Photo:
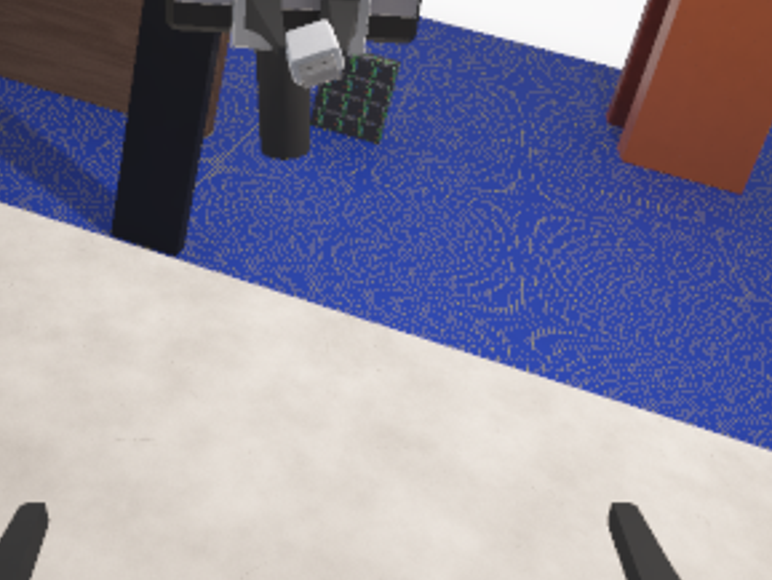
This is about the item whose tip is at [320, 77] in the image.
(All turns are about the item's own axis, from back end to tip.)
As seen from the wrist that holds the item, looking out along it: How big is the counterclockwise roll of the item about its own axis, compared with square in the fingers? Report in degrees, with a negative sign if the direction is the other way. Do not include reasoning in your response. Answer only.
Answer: -23
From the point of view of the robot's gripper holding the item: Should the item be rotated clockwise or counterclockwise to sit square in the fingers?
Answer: Counterclockwise
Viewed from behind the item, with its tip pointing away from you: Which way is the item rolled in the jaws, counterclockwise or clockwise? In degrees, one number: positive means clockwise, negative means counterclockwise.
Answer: +23
